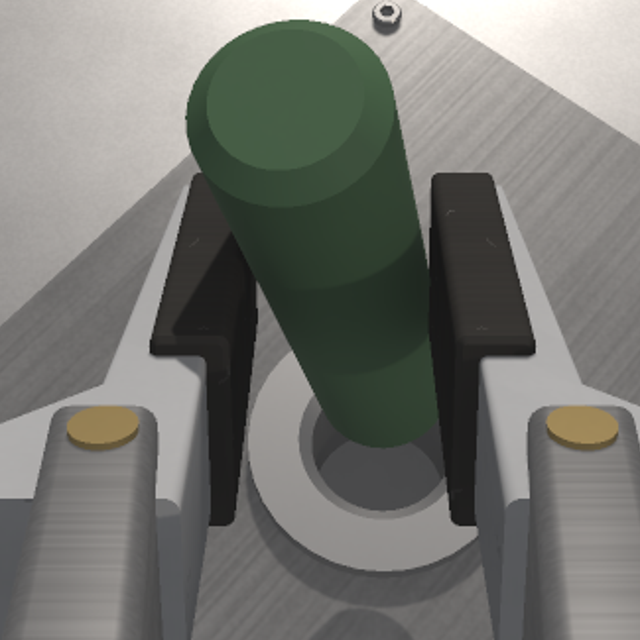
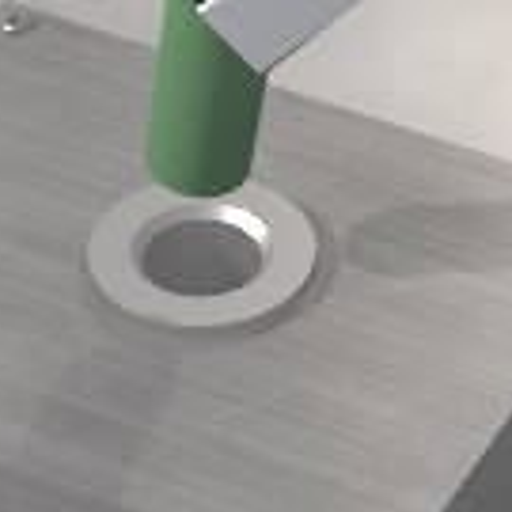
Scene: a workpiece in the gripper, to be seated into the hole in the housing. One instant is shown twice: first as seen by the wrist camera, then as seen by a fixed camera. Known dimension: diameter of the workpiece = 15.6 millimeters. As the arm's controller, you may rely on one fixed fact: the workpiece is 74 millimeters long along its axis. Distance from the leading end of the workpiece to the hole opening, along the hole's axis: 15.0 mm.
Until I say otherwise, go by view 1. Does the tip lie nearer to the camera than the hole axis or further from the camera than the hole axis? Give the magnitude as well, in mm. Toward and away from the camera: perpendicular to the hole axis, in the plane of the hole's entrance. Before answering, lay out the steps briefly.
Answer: View 1: tip at (385,387), hole at (382,438)
View 2: tip at (196,169), hole at (201,249)
Let g be the gap along the axis, d the offset away from view 1's camera, and s the offset to the right in view 1
s ≈ 0.0 mm
In view 1 it looks 5.9 mm out along the axis: 0.38 g + 0.93 d = 5.9
In view 2 it looks 11.5 mm out along the axis: 0.77 g - 0.06 d + 0.64 s = 11.5
Solving: g = 15.0 mm, d = 0.2 mm
Final answer: 0.2 mm further
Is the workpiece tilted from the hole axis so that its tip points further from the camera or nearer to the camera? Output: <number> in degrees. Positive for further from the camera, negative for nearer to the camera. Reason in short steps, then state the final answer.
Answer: If it were straight, the workpiece would be seen about 24° from end-on
It's seen about 17° from end-on
Its top leans 24 - 17 = 7° nearer to the camera, so its tip points further from the camera
Final answer: 7
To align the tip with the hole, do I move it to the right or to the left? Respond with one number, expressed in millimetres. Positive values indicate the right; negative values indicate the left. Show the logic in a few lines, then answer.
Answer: Tip at (385,387), hole at (382,438)
Gap along the axis ≈ 15.0 mm
Pushed straight in, it lands at (382,435)
Its miss has a component of 0.2 px to the left
Scale that way ≈ 7.87 px/mm
Offset = 0.2 / 7.87 = 0.0 mm
Final answer: 0.0
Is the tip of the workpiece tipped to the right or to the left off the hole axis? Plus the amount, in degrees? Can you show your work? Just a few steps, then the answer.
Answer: Tip at (385,387)
50 mm back along its center line: (328,224)
If it were straight, that would be at (399,156)
The difference has a component of 65.3 px to the left
At about 11.32 px/mm, that's 65.3 / 11.32 = 5.8 mm
Its top leans asin(5.8 / 50) = 7° that way, so its tip points to the right
Final answer: 7 degrees right
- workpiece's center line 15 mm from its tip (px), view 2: (208,91)
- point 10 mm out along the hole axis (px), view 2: (199,196)
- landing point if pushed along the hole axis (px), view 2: (199,249)
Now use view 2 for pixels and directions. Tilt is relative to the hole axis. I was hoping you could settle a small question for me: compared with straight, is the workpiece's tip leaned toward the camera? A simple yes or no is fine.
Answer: No
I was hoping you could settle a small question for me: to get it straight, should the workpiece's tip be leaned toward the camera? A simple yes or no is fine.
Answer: Yes
